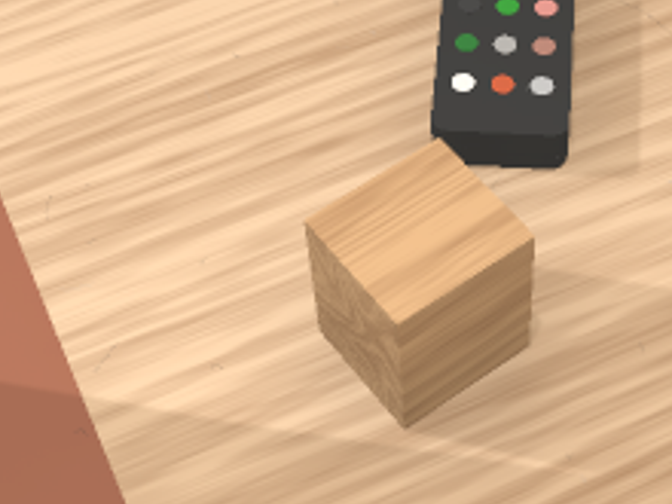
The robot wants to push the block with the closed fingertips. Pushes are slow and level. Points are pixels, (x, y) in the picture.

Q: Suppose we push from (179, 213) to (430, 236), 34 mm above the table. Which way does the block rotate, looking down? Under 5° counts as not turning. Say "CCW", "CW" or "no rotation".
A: CW
